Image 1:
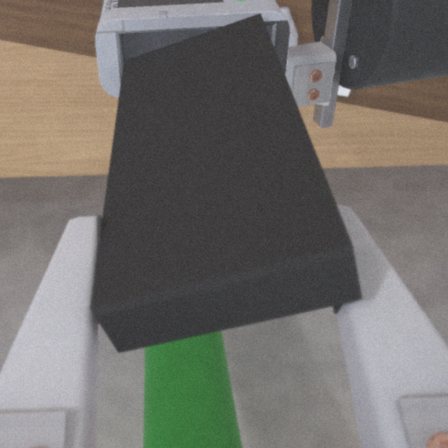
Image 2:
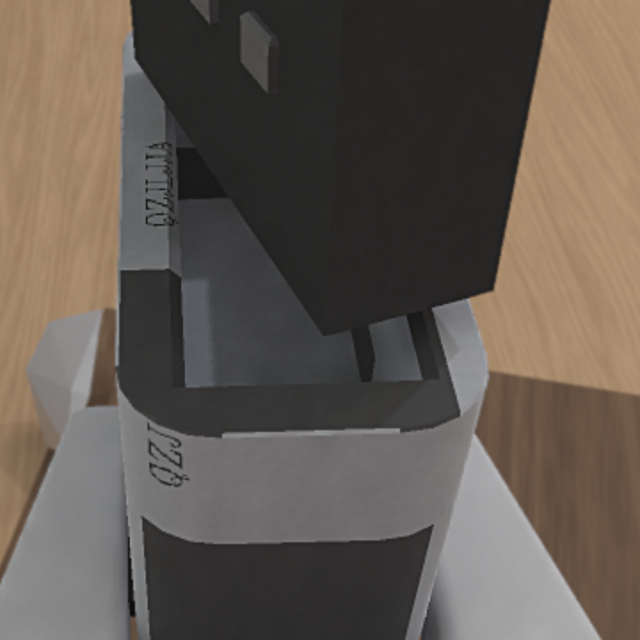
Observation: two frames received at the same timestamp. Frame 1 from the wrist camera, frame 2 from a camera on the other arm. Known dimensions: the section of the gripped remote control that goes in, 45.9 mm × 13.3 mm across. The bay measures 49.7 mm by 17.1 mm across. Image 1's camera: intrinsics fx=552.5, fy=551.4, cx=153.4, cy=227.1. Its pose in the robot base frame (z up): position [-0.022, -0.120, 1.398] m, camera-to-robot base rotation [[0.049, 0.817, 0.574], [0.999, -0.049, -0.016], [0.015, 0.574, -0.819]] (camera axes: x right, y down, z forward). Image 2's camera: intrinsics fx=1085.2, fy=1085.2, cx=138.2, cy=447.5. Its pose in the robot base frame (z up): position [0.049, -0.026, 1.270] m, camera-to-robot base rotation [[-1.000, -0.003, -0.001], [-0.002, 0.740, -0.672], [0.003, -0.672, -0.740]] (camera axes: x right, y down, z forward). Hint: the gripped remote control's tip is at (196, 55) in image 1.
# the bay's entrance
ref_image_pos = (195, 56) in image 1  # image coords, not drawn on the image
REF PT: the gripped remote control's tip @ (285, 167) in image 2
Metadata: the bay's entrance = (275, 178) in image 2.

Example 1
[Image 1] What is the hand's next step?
Turn the gripped remote control 17 deg clockwise, as seen from its back end. Then guide it straight in.
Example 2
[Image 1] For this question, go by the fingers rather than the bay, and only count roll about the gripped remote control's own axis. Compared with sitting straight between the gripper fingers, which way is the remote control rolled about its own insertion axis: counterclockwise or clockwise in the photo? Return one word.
counterclockwise
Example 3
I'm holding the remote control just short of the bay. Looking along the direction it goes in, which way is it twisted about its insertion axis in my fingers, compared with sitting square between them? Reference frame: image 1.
Counterclockwise
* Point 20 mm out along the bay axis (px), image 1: (200, 80)
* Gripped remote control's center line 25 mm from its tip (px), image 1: (200, 89)
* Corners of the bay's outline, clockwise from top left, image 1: (118, 34), (273, 26), (268, 77), (123, 84)
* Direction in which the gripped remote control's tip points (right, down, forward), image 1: [0.01, -0.64, 0.77]
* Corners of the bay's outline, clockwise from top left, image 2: (172, 44), (339, 37), (424, 370), (185, 378)
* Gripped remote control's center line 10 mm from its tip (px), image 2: (288, 58)
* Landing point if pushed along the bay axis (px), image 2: (285, 178)
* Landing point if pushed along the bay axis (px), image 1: (195, 54)
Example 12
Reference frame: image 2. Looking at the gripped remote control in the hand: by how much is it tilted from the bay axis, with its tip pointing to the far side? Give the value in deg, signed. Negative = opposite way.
-1
